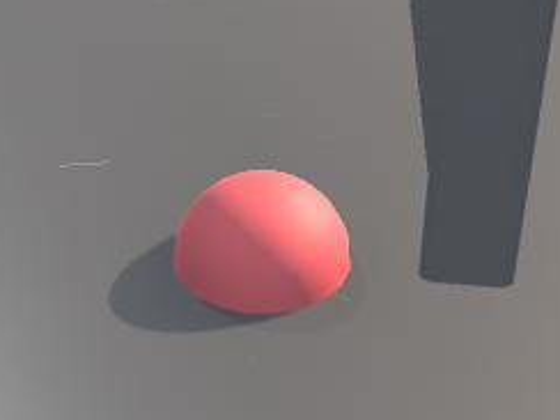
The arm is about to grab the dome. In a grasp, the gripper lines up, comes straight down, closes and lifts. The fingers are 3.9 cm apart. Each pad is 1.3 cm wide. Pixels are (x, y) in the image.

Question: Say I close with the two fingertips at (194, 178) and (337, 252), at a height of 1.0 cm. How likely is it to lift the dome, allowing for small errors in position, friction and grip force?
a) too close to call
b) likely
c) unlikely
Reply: a
